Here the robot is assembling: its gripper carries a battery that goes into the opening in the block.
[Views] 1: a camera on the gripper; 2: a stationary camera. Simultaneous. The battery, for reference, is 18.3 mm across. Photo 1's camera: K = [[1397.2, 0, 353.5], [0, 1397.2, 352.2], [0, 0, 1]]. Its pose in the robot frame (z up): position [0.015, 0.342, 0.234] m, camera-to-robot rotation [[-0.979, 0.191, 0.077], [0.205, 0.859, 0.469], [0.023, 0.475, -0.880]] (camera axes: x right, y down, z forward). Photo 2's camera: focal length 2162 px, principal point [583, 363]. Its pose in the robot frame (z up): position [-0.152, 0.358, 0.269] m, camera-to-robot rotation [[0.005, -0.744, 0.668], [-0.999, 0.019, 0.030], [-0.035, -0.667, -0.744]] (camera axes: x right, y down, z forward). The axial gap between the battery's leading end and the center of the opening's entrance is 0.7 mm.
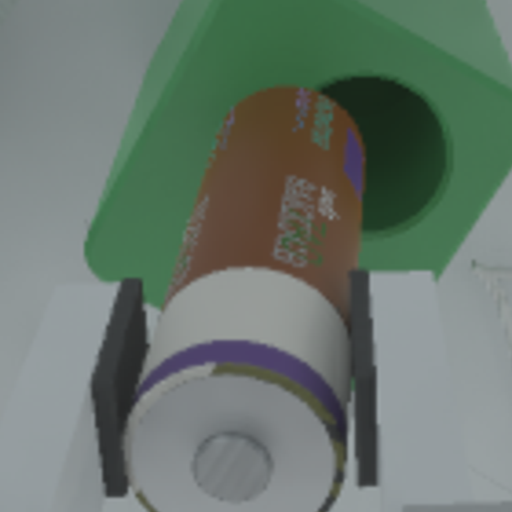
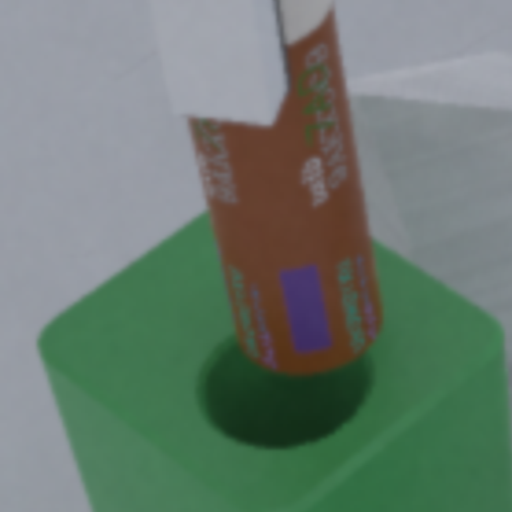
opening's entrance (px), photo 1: [364, 159]
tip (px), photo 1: [289, 157]
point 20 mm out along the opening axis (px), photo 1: [370, 223]
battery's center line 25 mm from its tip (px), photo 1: [272, 247]
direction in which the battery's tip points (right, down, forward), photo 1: [0.03, -0.50, 0.87]
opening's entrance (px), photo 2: [285, 381]
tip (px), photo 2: [310, 323]
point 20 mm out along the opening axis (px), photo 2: [261, 266]
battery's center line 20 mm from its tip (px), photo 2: [286, 201]
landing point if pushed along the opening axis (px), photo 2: [311, 327]
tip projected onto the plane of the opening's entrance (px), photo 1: [289, 155]

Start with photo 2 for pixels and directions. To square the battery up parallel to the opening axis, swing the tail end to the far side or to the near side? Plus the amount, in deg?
3 degrees to the near side

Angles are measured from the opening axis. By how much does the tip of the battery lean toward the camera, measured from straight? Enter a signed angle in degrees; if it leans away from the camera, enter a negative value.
3°

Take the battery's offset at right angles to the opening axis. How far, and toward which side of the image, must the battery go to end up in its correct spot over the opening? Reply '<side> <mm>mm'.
left 4.4mm

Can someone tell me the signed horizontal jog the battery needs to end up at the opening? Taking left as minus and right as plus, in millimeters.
-4.4 mm

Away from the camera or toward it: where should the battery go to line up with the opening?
Toward it

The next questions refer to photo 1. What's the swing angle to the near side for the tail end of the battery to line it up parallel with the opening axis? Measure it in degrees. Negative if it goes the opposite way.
2
